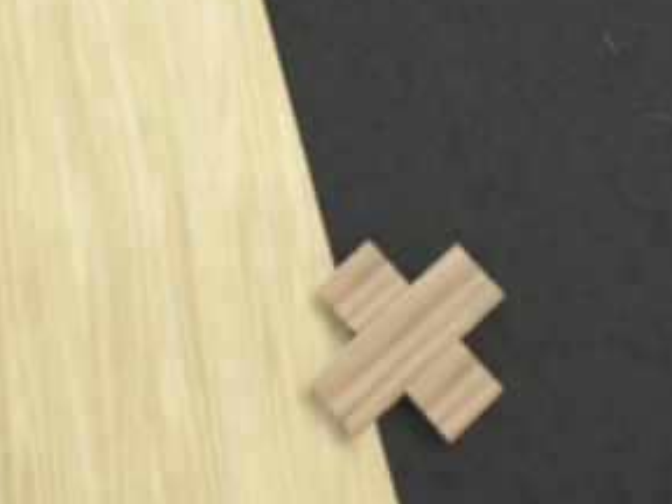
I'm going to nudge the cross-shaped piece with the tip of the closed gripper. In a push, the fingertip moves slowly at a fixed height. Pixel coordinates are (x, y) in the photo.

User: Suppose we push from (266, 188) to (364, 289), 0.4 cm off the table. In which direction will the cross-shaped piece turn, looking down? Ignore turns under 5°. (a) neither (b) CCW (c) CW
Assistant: a
